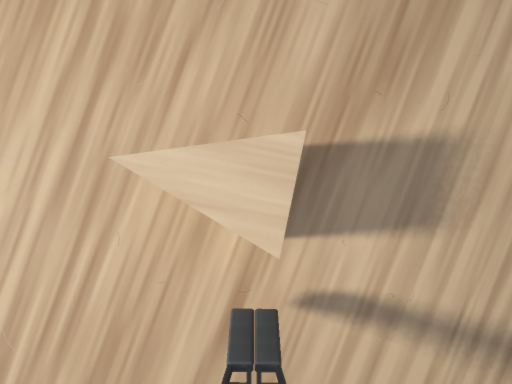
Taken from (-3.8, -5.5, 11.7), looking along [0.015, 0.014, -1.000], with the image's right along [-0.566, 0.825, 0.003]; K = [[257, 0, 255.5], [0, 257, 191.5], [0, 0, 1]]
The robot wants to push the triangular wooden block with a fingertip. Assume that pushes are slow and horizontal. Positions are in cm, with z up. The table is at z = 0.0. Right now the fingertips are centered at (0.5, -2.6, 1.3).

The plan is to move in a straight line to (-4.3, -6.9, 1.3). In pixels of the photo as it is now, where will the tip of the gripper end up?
(234, 157)

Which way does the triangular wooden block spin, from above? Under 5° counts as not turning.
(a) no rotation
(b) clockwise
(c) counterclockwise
c
